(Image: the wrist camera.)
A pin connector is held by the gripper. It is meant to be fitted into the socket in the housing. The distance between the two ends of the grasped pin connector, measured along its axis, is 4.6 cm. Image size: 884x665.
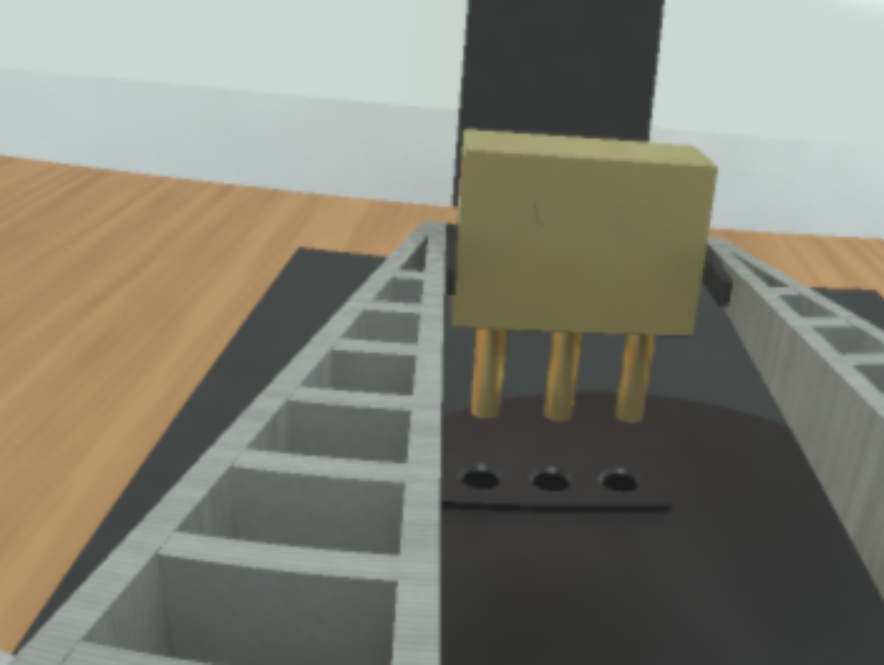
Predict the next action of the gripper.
It's lined up and straight, so push it straight in.
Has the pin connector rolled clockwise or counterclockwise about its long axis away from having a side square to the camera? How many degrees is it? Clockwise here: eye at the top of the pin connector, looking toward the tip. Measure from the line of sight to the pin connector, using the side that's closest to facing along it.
10° counterclockwise
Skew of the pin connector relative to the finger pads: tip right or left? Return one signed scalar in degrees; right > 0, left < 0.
0
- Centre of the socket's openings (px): [551, 478]
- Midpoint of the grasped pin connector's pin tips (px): [557, 414]
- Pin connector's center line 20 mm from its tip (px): [570, 304]
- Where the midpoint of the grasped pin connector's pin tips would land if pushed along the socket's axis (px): [550, 477]
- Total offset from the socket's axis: 0.0005 m
